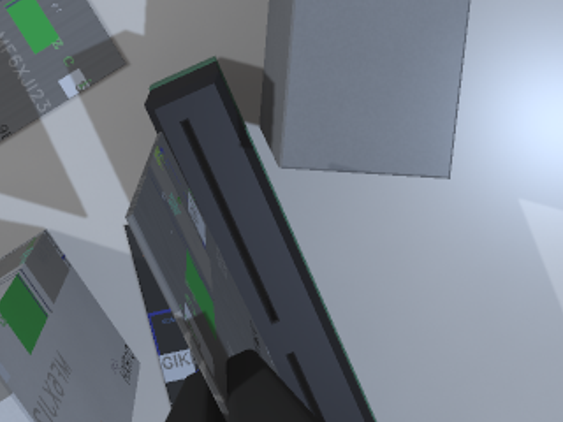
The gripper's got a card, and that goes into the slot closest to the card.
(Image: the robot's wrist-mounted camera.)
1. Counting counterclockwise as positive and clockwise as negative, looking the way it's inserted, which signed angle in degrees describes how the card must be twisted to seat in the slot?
-2°
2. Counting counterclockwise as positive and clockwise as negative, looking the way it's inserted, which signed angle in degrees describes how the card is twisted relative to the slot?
2°
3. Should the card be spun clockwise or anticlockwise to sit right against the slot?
clockwise
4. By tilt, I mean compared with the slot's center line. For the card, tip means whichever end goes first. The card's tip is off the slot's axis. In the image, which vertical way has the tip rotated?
Down
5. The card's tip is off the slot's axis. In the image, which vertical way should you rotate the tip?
Up
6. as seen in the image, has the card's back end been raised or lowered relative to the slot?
it's been raised.
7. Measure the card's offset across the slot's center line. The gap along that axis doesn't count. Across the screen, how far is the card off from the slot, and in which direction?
4.0 mm to the left
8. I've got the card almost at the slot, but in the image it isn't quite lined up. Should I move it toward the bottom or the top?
bottom
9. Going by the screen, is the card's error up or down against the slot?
The error is up on the screen.
